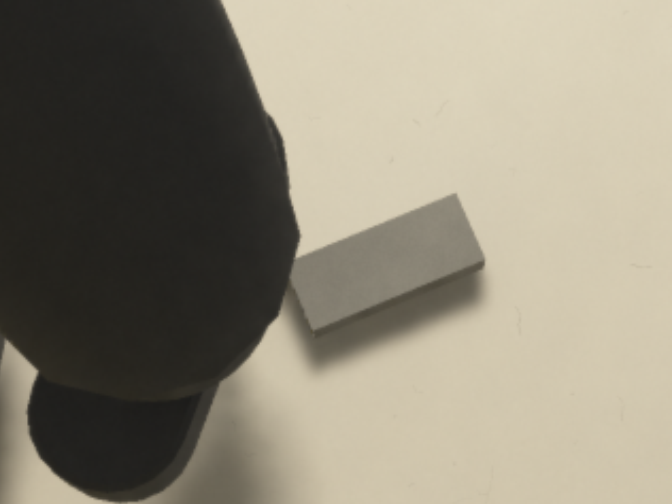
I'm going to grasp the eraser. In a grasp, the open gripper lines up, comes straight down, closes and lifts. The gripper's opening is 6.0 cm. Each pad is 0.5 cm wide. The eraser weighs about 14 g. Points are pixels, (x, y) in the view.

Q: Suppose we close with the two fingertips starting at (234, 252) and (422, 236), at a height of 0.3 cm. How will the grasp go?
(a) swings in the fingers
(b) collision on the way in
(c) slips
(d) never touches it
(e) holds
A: b
